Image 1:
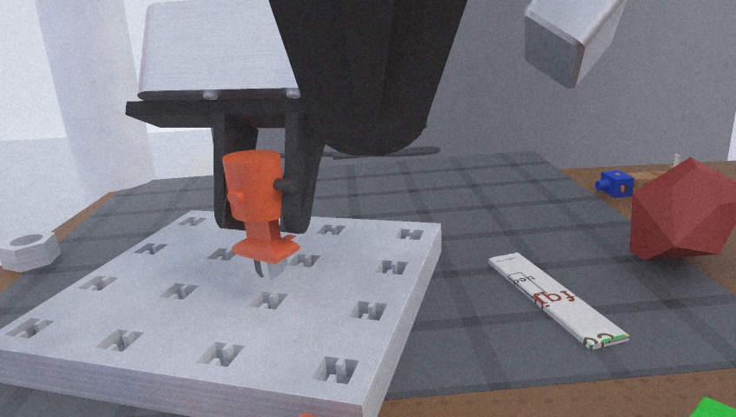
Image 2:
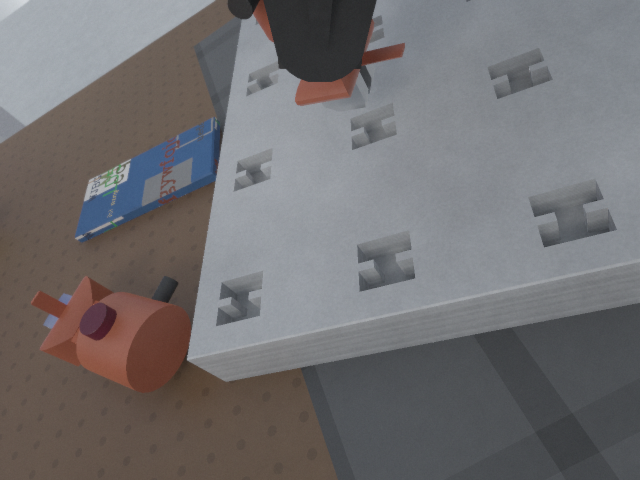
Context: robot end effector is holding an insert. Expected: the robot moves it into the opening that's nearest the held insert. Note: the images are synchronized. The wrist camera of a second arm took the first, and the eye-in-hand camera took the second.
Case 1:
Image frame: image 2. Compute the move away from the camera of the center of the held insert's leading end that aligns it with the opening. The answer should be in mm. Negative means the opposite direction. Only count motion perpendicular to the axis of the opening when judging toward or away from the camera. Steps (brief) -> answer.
Image 2: tip at [355, 99], opening at [372, 126]
Image 1: tip at [269, 274], opening at [268, 300]
Let g be the gap along the axis, d the offset away from image 2's camera, and s the offset to the right in image 2
s ≈ -0.5 mm
In image 2 it looks 7.8 mm out along the axis: 0.77 g + 0.64 d = 7.8
In image 1 it looks 1.9 mm across the axis (right is positive): -0.97 d + 0.26 s = 1.9
Solving: g = 11.9 mm, d = -2.1 mm
=> 2.1
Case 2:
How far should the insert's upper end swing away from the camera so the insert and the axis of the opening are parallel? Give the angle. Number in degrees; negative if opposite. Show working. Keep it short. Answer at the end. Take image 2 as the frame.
If it were straight, the insert would be seen about 54° from end-on
It's seen about 55° from end-on
Its upper end leans 55 - 54 = 1° further from the camera, so its tip points nearer to the camera
=> -1
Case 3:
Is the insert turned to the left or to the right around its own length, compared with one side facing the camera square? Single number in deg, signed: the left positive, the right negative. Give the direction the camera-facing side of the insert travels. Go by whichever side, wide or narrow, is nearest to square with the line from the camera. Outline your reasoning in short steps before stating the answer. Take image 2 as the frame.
Across its tip, its midline runs from [343, 101] to [368, 96]
Square to the camera, that would run from [343, 106] to [368, 91]
So it's rolled about 32° to the left
=> 32
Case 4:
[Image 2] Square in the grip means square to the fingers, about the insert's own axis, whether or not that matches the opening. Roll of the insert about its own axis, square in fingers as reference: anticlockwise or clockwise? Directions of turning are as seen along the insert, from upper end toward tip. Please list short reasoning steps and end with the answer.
Across its tip, its midline runs from [343, 101] to [368, 96]
Square in the fingers, that would run from [342, 104] to [369, 94]
So it's rolled about 17° clockwise
=> clockwise
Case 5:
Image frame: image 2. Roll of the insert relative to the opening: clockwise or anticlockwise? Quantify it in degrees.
17° clockwise
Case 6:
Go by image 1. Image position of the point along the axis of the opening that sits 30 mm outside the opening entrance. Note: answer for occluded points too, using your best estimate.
[258, 233]
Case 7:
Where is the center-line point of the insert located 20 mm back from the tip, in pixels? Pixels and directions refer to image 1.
[262, 229]
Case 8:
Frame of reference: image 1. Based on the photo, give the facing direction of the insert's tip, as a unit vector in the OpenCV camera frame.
[0.08, 0.94, 0.34]
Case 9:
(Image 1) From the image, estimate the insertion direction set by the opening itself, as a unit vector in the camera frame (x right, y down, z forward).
[0.06, 0.93, 0.35]
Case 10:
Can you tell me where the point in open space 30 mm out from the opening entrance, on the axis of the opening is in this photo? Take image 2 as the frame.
[323, 33]
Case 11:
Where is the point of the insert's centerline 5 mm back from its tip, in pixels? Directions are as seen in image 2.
[347, 83]
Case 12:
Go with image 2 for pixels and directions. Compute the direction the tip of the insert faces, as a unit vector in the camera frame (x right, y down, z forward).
[0.44, 0.54, 0.72]
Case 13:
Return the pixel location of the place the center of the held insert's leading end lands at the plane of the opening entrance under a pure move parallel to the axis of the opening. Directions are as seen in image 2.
[373, 131]
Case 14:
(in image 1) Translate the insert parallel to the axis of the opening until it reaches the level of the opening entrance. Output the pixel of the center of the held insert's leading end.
[273, 300]
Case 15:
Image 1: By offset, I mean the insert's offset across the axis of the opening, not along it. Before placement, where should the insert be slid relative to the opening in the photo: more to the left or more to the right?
It should be slid more to the left.
